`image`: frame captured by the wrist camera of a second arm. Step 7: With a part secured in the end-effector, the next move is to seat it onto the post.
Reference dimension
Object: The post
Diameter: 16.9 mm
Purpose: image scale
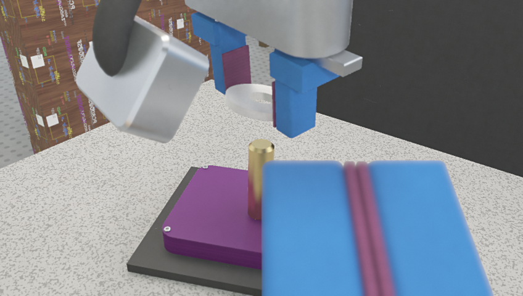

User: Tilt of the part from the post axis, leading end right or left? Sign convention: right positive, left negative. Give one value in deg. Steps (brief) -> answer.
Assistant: Leading end at [261, 105]
10 mm back along its center line: [264, 90]
If it were straight, that would be at [261, 90]
The difference has a component of 2.2 px right
At about 1.68 px/mm, that's 2.2 / 1.68 = 1.3 mm
Its tail end leans asin(1.3 / 10) = 7° that way, so its leading end points left
Answer: -7

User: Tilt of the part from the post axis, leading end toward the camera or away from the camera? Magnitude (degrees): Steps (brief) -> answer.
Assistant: If it were straight, the part would be seen about 65° from end-on
It's seen about 68° from end-on
Its tail end leans 68 - 65 = 3° away from the camera, so its leading end points toward the camera
Answer: Toward, 3°
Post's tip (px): [261, 143]
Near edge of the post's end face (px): [261, 148]
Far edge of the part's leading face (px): [261, 92]
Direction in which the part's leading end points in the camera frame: [-0.16, 0.87, 0.47]
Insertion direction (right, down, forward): [-0.03, 0.86, 0.51]
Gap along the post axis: 27.2 mm
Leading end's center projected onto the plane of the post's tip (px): [260, 144]
